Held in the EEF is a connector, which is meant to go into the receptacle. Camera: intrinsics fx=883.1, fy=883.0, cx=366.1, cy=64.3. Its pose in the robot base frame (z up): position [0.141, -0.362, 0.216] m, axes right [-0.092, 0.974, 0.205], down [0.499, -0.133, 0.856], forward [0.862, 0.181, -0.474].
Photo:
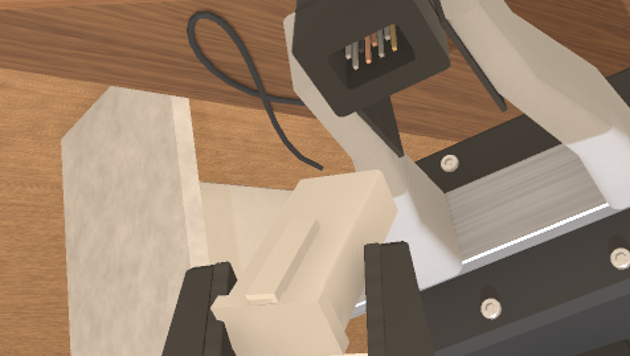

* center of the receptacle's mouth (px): [371, 57]
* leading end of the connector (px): [348, 195]
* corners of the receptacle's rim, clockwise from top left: [324, 57], [396, 22], [418, 58], [348, 91]
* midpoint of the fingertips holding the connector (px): [302, 267]
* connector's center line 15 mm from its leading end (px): [309, 268]
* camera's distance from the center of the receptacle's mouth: 14.8 cm
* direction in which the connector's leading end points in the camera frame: [0.31, -0.49, 0.82]
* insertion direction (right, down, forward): [-0.02, -0.54, 0.84]
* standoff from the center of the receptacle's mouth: 31.7 mm
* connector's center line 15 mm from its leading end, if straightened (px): [349, 275]
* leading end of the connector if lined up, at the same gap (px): [378, 181]
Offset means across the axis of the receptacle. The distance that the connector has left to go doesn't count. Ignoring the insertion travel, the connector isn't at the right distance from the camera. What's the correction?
Bring it closer to the camera.
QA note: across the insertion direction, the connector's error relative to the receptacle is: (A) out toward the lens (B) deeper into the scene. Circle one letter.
B
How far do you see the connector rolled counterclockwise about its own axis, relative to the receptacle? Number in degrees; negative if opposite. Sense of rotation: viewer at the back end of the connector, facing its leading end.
-7
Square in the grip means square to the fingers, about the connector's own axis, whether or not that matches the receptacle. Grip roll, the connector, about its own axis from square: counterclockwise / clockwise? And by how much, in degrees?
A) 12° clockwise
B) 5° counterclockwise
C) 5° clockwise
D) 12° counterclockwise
D
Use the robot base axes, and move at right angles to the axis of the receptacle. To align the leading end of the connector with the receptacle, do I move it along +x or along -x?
-x
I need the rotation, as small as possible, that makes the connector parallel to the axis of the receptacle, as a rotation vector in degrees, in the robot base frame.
[-17, 2, -8]
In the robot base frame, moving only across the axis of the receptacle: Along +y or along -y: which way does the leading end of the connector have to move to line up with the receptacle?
+y
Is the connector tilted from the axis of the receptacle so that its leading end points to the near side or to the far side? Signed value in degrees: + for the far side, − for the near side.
3
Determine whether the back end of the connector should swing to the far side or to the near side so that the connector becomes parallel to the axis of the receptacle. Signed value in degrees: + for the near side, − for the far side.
-3
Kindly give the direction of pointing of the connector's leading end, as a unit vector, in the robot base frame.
[0.43, 0.51, -0.74]
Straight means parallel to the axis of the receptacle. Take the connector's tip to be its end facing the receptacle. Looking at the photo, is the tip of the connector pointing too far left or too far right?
It's pointing too far right.
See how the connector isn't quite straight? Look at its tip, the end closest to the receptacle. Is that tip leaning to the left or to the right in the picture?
Right
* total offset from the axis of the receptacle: 4.7 mm
